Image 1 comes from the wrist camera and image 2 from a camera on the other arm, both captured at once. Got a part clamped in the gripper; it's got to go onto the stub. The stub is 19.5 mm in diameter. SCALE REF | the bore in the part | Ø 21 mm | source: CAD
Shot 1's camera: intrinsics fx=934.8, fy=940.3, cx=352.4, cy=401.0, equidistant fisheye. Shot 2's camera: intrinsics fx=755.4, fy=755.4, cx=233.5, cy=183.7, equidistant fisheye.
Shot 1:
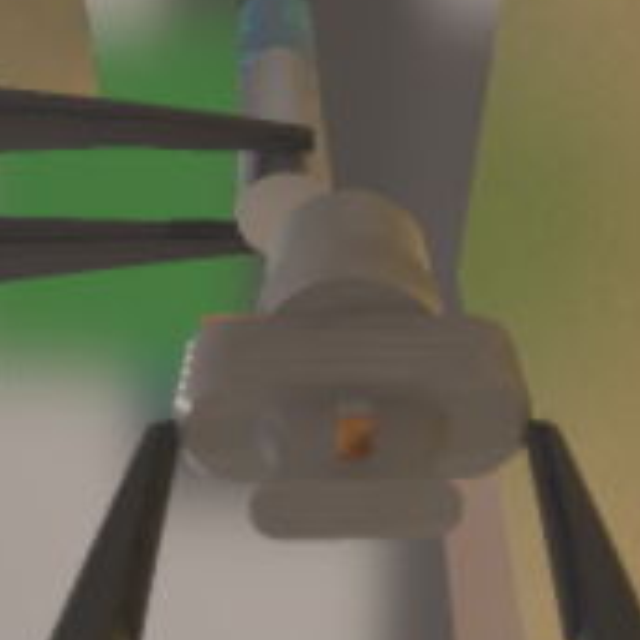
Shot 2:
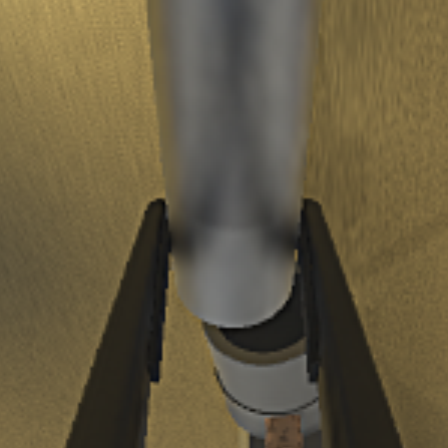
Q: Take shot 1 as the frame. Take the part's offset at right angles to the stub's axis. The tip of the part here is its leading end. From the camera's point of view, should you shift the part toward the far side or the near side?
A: The far side
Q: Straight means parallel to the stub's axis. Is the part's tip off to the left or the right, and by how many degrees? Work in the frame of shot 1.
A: The right, 3°
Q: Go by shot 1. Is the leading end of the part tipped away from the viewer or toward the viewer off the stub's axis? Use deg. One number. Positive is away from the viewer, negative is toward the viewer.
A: 9
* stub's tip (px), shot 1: (286, 216)
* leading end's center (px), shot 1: (347, 262)
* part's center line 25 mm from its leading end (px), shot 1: (350, 337)
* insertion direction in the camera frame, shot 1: [-0.09, -0.68, 0.72]
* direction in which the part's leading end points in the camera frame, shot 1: [-0.02, -0.57, 0.82]
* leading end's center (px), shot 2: (266, 308)
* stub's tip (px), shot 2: (234, 276)
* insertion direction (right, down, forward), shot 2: [0.00, -0.65, -0.76]
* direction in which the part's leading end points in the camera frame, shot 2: [-0.15, -0.69, -0.71]
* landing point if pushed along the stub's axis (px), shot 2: (272, 227)
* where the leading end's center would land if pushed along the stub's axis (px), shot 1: (335, 184)
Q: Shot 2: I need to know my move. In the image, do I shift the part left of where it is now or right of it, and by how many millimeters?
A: Left of it, 6 mm
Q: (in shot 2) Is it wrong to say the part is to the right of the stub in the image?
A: No
